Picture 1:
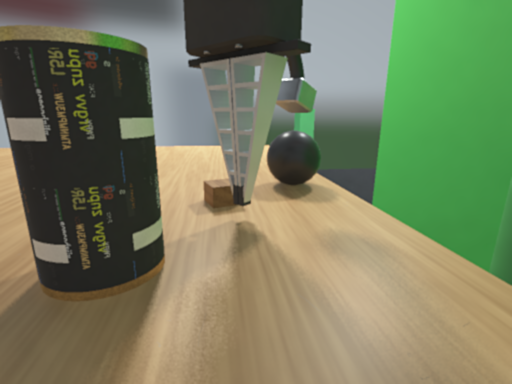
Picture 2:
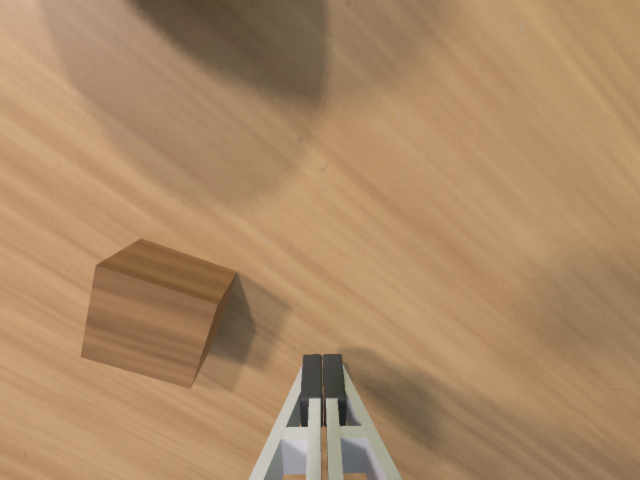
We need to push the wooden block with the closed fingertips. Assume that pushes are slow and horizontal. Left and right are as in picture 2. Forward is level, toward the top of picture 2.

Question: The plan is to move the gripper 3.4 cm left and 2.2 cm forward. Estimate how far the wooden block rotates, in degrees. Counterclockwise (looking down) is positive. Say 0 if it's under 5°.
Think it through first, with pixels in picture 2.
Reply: The push goes from (322, 366) to (209, 309).
In picture 2, it goes mostly left.
The center of mass is at (164, 310). Projected to the push's height, it's at (160, 315).
The push's line passes above the center of mass.
Pushing left, above the center of mass, turns it counterclockwise.
Answer: 21
